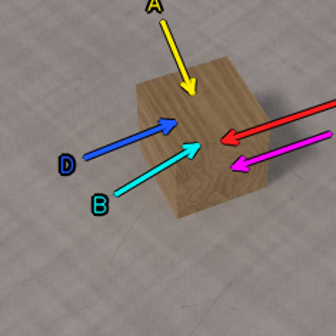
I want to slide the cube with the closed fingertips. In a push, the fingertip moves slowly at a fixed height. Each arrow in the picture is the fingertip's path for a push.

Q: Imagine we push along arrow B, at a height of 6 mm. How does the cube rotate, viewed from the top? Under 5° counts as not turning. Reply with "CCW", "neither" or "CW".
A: CW

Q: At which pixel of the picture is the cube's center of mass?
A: [202, 136]

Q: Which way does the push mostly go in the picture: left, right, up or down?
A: right

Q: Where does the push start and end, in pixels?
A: From [116, 194] to [197, 145]
